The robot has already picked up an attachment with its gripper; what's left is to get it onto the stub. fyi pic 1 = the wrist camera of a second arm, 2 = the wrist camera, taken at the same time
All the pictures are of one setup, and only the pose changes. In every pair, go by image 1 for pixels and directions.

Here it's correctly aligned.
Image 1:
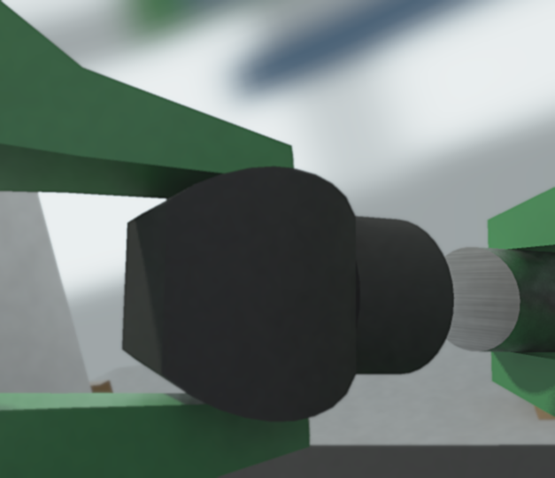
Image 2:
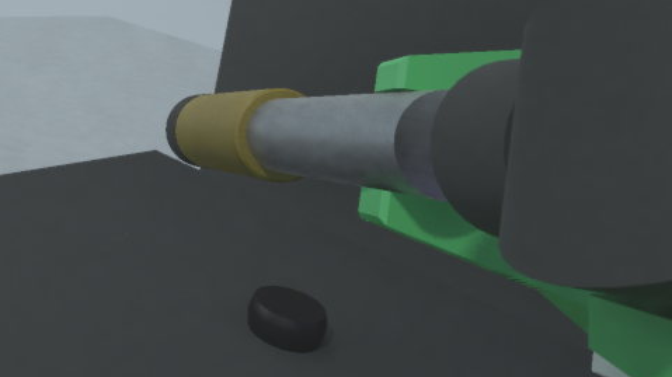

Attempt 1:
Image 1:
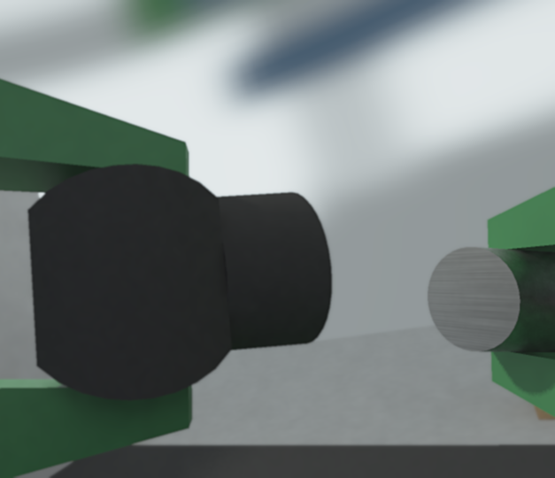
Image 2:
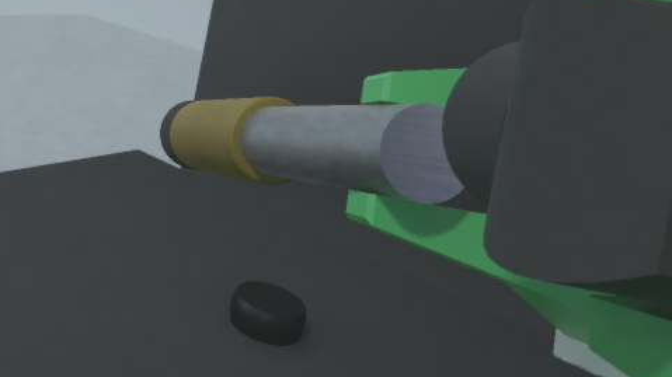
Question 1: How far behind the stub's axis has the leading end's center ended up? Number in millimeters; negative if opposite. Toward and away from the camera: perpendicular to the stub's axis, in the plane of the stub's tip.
3.9

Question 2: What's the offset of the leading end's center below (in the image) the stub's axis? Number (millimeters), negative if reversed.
-3.5

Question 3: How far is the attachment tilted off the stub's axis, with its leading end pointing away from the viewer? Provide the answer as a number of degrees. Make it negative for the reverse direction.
-8

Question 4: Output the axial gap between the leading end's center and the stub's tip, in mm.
27.0
